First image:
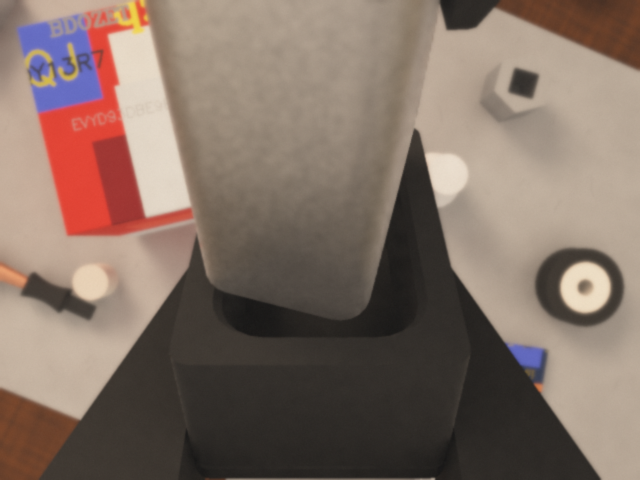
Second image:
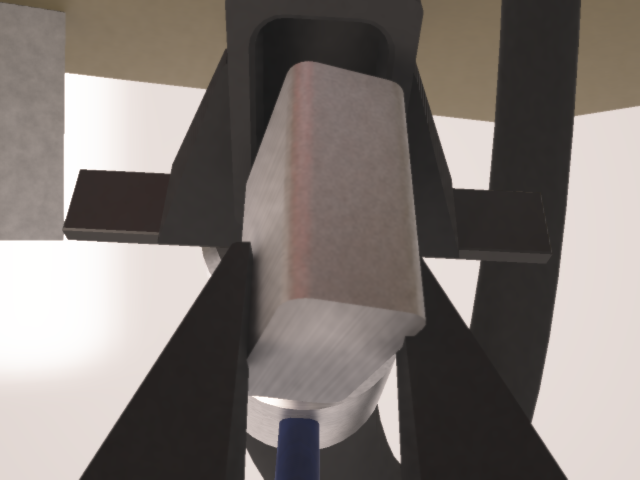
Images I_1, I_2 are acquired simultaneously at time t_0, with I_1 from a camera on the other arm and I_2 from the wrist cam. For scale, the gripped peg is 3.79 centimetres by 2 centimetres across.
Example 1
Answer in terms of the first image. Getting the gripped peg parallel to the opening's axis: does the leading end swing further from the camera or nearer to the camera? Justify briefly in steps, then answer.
If it were straight, the gripped peg would be seen about 55° from end-on
It's seen about 39° from end-on
Its back end leans 55 - 39 = 16° nearer to the camera, so its leading end points further from the camera
Answer: Nearer
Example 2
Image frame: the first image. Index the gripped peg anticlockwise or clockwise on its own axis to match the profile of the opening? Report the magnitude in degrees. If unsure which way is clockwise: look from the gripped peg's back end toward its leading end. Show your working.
Across its leading end, its midline runs from (248, 166) to (395, 200)
Matched to the opening, that would run from (244, 181) to (396, 185)
So it's rolled about 15° clockwise
Answer: Anticlockwise, 15 deg
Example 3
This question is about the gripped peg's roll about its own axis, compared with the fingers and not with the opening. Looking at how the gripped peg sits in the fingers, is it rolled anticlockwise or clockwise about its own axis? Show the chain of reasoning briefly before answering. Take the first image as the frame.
Across its leading end, its midline runs from (248, 166) to (395, 200)
Square in the fingers, that would run from (244, 185) to (396, 181)
So it's rolled about 18° clockwise
Answer: Clockwise
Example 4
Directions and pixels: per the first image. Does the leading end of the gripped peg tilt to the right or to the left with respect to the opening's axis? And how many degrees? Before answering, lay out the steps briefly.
Leading end at (320, 183)
20 mm back along its center line: (326, 63)
If it were straight, that would be at (321, 35)
The difference has a component of 5.3 px to the right
At about 9.2 px/mm, that's 5.3 / 9.2 = 0.6 mm
Its back end leans asin(0.6 / 20) = 2° that way, so its leading end points to the left
Answer: Left, 2 deg
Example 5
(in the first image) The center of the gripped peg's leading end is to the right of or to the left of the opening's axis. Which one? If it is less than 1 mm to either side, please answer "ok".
ok
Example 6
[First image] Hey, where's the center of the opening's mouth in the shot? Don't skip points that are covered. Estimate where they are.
(320, 218)
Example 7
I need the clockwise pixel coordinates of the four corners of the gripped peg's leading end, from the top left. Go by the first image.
(289, 74), (420, 102), (362, 327), (196, 284)
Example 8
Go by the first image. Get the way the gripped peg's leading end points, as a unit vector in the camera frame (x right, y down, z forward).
[-0.03, 0.56, 0.83]
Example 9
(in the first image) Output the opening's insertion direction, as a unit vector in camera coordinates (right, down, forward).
[0.00, 0.77, 0.64]
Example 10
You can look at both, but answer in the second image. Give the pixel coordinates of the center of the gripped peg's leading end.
(317, 145)
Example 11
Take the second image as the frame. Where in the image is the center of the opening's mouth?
(317, 128)
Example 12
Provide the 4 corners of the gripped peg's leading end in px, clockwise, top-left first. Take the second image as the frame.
(293, 56), (410, 85), (335, 211), (242, 194)
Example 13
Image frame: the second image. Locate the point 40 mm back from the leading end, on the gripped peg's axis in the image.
(317, 349)
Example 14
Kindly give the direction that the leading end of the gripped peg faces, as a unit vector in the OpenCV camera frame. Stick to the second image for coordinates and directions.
[0.00, -0.84, 0.54]
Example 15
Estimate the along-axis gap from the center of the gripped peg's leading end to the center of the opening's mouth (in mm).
5.9 mm
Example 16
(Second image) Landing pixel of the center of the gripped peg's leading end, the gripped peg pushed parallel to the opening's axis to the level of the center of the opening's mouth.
(318, 128)
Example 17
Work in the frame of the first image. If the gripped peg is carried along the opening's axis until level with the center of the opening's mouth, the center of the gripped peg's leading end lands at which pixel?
(320, 219)
